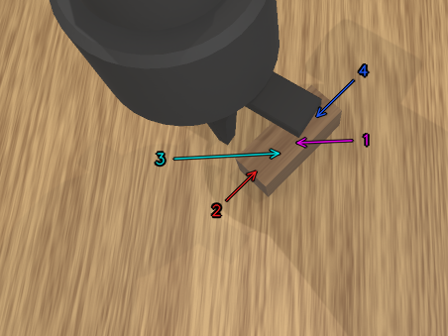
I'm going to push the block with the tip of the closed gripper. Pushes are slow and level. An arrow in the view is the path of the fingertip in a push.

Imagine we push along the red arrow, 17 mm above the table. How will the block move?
It slides along with almost no turn.
